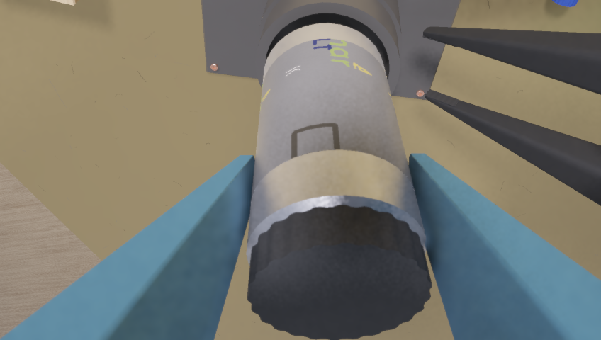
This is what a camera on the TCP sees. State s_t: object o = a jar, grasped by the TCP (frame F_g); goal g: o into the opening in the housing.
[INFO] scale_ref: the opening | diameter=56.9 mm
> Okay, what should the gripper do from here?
Swing the jar's tail end 5° to the left, pivoting on its leading end. Shift the jar 3.1 mm further from the camera. Then slide it straight in.
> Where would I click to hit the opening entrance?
(326,71)
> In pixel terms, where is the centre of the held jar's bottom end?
(323,76)
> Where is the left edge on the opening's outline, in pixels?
(265,65)
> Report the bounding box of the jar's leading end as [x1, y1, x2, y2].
[268, 25, 379, 120]
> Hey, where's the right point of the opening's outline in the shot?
(388,77)
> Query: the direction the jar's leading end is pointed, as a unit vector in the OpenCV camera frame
[-0.02, -0.70, 0.72]
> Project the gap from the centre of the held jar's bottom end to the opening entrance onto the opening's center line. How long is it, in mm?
9.3 mm
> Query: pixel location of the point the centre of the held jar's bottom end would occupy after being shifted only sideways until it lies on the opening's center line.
(325,82)
